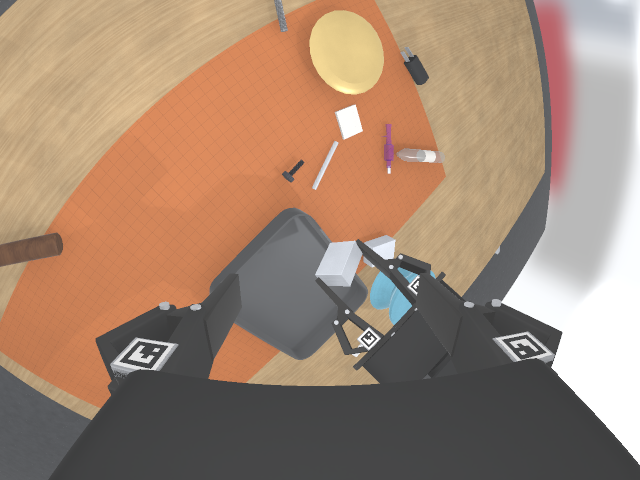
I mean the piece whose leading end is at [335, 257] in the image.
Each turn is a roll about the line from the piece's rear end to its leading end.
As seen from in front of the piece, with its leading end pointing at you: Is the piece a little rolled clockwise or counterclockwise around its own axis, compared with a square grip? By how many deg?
31° counterclockwise
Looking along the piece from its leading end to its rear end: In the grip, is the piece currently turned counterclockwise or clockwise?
Counterclockwise
